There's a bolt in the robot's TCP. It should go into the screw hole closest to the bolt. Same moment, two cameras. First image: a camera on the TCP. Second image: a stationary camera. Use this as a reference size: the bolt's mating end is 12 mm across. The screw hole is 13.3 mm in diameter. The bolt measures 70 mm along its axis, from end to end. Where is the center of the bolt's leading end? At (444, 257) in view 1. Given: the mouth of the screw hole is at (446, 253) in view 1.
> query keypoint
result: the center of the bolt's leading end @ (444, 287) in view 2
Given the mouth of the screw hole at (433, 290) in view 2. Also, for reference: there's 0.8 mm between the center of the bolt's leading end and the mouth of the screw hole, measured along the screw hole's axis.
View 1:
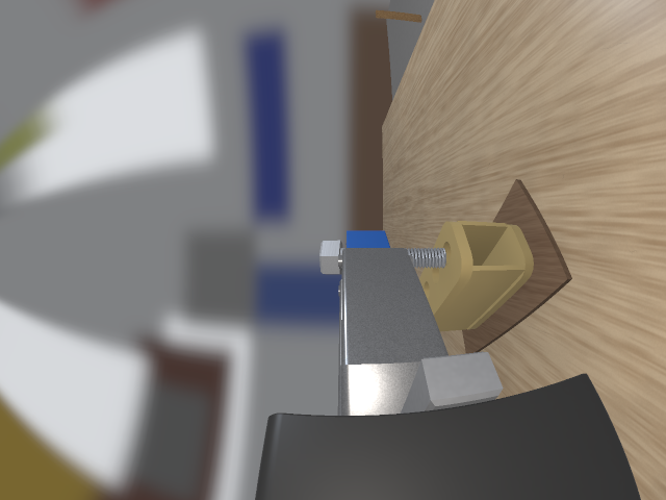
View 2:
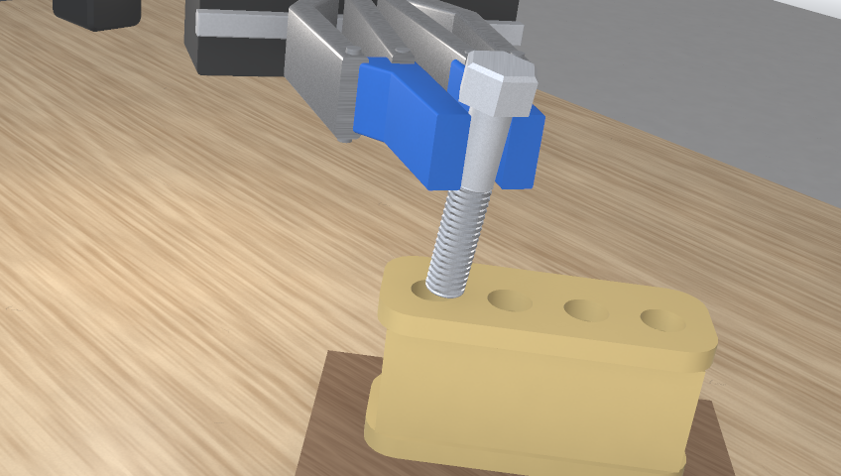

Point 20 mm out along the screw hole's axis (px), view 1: (413, 253)
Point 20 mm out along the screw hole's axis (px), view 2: (442, 228)
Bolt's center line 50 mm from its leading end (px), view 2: (485, 133)
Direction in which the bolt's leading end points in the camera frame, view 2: [-0.21, 0.85, 0.48]
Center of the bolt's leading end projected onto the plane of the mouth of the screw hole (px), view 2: (444, 290)
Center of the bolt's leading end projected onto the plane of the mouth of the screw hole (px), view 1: (445, 257)
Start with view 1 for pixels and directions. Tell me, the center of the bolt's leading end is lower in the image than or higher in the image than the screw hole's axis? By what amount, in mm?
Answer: Lower, 2.6 mm
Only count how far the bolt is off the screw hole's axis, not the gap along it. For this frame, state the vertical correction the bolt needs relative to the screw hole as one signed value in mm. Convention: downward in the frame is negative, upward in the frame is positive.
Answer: +2.6 mm
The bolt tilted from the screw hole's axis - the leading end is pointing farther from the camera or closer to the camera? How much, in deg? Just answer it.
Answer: Closer, 7°
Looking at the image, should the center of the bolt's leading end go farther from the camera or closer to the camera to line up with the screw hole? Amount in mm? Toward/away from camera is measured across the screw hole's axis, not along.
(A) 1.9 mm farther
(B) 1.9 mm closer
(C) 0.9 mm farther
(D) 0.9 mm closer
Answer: B
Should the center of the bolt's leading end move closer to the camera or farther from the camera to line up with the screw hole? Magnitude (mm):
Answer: Closer, 1.9 mm
